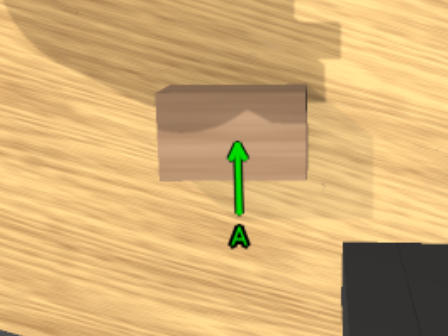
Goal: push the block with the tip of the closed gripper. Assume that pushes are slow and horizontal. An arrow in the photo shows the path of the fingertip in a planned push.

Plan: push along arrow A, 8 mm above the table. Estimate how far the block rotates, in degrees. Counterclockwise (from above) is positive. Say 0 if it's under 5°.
0
